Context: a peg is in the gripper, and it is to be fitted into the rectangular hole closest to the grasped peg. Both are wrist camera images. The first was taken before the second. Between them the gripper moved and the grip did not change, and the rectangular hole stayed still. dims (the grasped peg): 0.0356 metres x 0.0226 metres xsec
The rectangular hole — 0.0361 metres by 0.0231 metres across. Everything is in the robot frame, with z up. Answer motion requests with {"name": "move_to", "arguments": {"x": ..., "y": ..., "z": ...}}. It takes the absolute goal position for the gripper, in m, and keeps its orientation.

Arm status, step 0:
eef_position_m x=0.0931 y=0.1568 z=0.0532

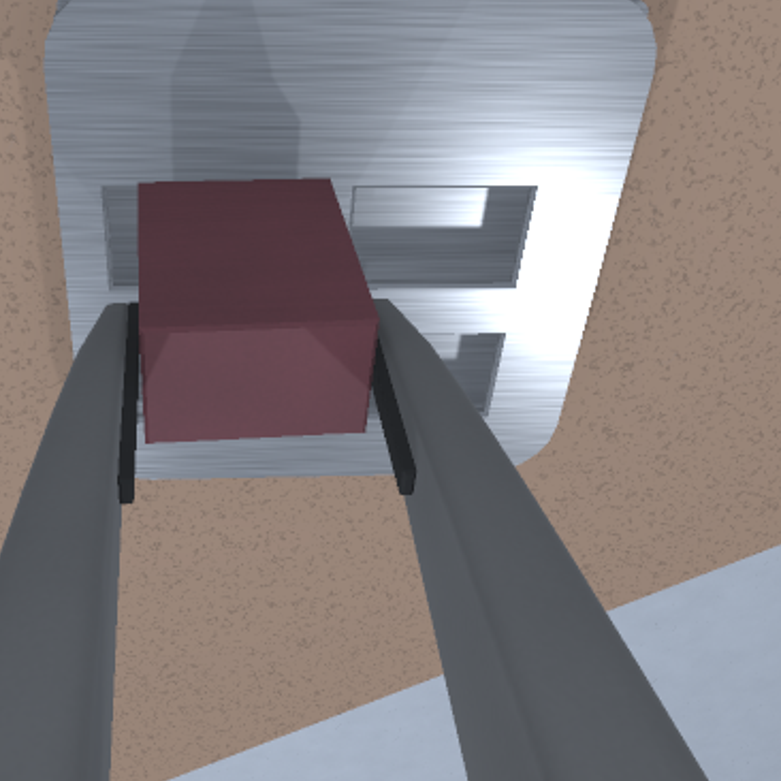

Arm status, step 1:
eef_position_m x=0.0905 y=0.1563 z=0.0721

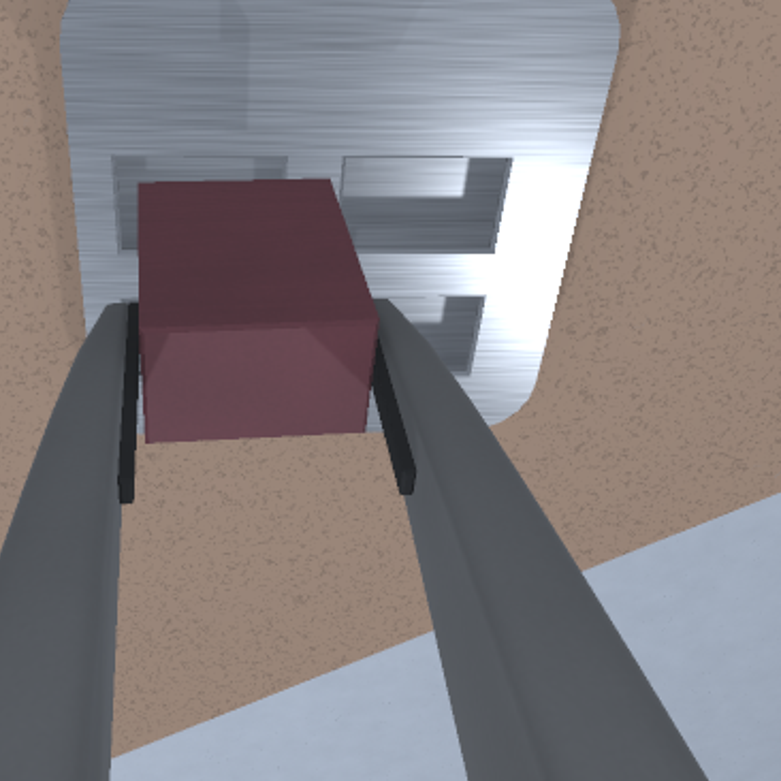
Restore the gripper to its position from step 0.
{"name": "move_to", "arguments": {"x": 0.0931, "y": 0.1568, "z": 0.0532}}
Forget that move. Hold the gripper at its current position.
{"name": "move_to", "arguments": {"x": 0.0905, "y": 0.1563, "z": 0.0721}}
